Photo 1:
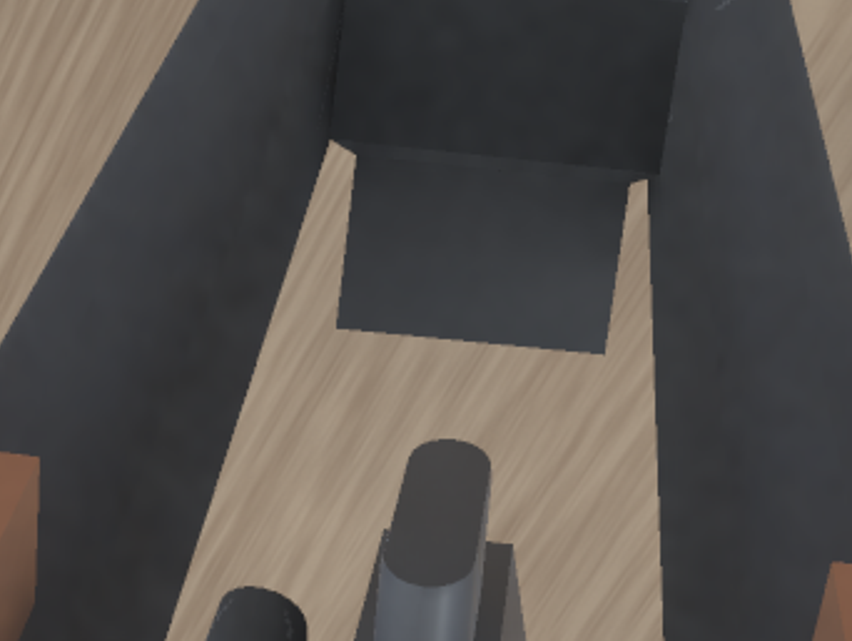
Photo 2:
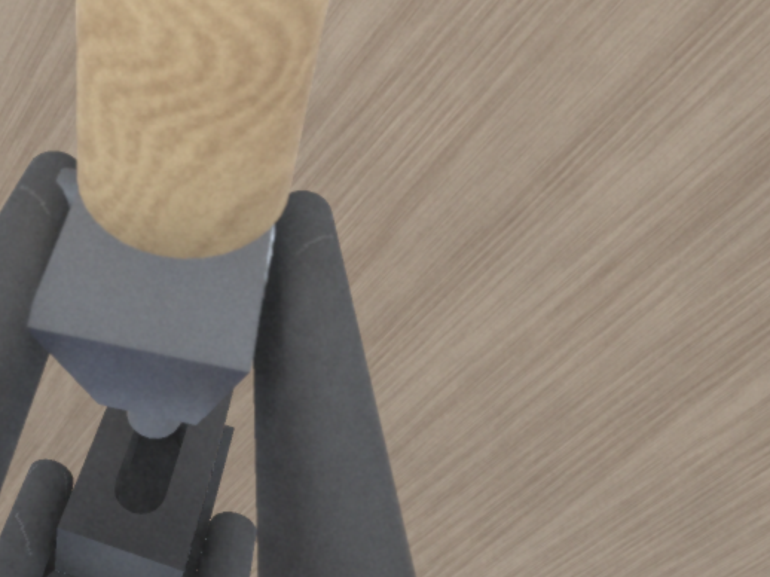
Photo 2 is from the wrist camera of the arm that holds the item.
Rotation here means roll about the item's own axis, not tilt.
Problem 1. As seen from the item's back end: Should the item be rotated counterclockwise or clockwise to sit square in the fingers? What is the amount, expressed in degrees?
4.5° counterclockwise
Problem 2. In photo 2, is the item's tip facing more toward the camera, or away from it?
away
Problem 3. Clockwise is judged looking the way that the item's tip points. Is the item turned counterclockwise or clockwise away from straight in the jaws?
clockwise
